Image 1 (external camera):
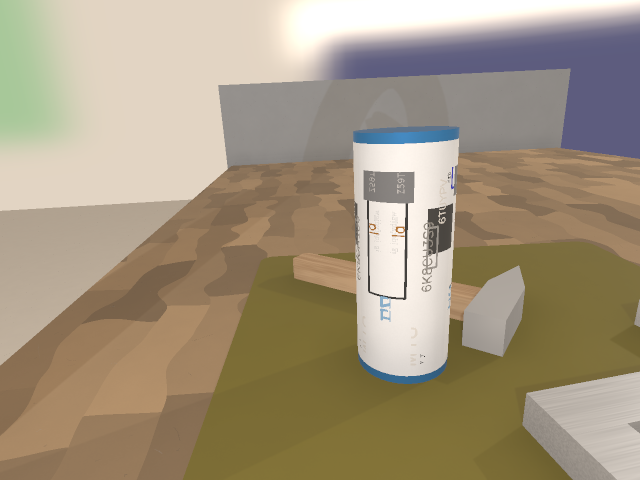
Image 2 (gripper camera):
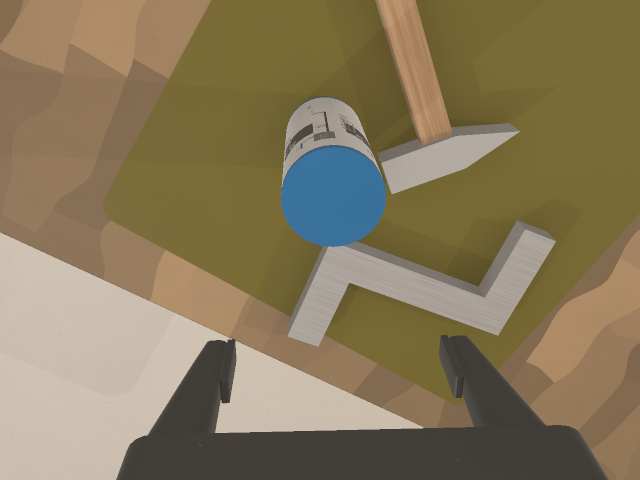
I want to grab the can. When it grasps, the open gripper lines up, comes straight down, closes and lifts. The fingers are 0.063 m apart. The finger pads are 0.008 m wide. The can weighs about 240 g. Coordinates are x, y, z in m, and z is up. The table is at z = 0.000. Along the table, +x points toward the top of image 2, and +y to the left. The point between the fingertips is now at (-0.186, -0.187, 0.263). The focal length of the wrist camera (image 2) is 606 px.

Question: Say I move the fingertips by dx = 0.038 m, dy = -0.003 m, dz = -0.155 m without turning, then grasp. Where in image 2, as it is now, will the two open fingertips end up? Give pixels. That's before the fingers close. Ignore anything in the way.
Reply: (266, 117) and (388, 116)

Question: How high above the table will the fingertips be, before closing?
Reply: 0.108 m

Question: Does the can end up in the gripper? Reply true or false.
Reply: false

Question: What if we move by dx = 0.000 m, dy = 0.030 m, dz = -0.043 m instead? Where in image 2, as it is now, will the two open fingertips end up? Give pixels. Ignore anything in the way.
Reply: (165, 285) and (334, 282)

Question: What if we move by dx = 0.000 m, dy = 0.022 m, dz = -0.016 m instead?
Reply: (174, 322) and (363, 318)

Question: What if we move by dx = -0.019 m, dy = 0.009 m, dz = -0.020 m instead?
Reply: (218, 363) and (397, 359)

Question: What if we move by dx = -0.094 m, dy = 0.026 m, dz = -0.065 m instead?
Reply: (204, 440) and (339, 437)
